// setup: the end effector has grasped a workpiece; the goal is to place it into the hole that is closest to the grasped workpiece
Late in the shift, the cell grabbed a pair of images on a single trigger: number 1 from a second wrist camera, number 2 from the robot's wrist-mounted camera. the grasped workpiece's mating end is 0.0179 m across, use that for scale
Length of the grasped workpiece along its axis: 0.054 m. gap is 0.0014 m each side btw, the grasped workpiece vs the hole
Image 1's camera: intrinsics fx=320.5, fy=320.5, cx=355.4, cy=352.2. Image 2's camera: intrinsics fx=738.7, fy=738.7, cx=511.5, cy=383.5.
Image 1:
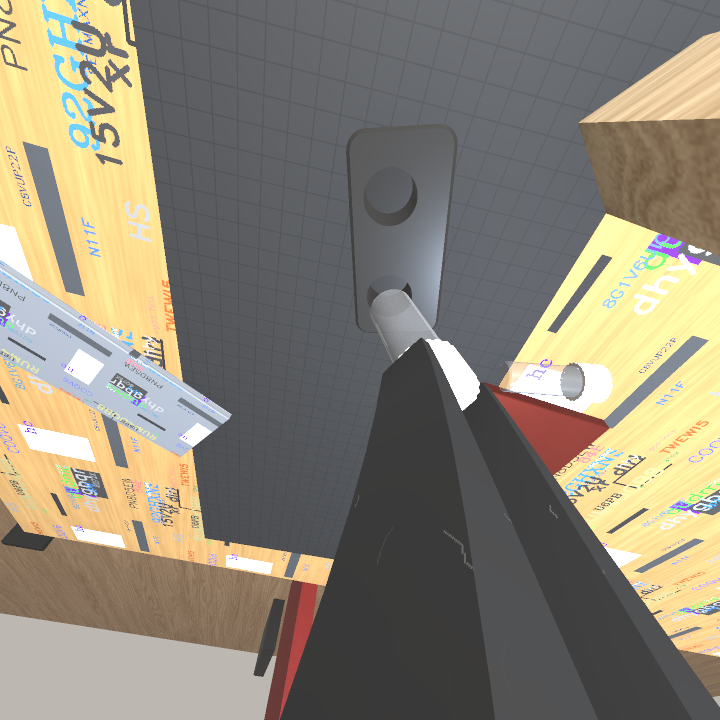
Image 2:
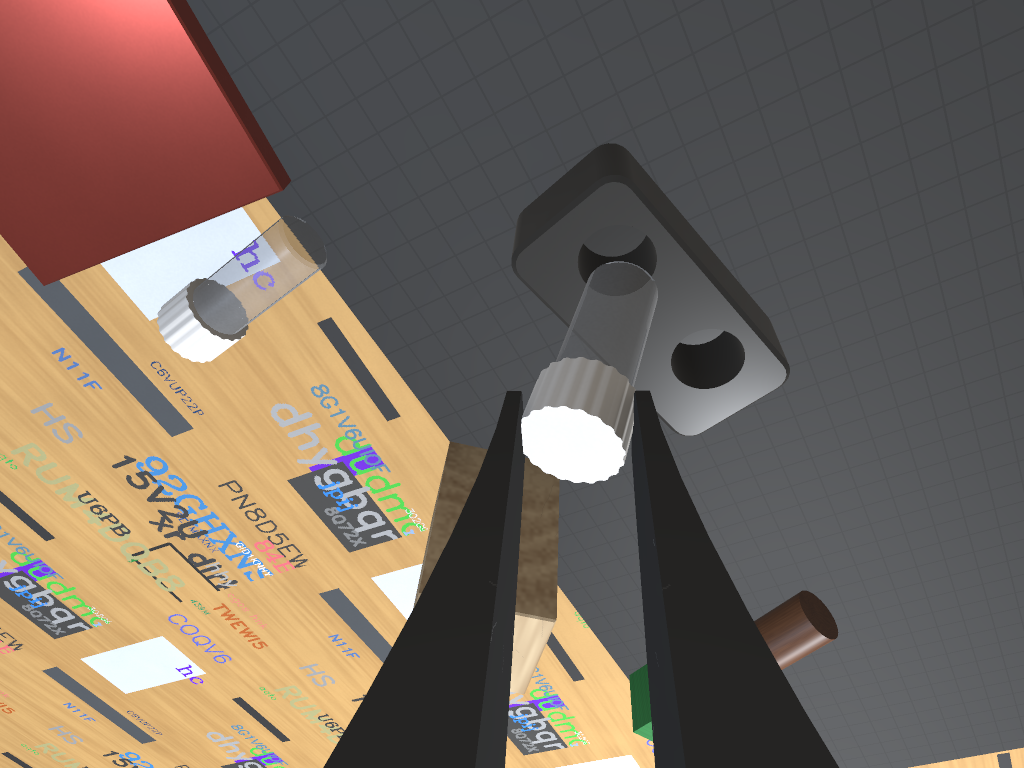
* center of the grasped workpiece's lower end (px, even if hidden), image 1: (390, 307)
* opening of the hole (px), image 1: (389, 296)
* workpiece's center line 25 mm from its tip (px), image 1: (410, 341)
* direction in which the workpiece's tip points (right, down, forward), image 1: [-0.20, -0.60, 0.77]
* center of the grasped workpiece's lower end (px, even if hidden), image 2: (622, 289)
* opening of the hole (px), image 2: (617, 261)
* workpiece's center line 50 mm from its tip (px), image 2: (575, 431)
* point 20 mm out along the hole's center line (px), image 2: (621, 299)
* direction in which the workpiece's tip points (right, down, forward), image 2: [0.30, -0.67, 0.68]
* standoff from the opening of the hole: 13.5 mm
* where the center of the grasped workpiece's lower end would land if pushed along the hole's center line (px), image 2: (619, 264)
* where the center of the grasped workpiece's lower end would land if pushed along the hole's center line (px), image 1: (389, 294)

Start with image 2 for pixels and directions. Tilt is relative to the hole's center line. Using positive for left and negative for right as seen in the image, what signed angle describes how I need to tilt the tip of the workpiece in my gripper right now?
15°

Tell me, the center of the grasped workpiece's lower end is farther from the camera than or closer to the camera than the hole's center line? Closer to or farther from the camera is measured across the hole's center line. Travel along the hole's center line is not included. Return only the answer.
farther

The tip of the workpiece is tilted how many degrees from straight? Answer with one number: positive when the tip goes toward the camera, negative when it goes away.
+5°

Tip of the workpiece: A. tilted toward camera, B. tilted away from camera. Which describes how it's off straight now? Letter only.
A

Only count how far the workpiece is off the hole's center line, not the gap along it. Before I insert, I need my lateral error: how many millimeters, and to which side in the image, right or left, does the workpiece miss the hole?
0.6 mm, right

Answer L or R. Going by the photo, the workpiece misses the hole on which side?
R
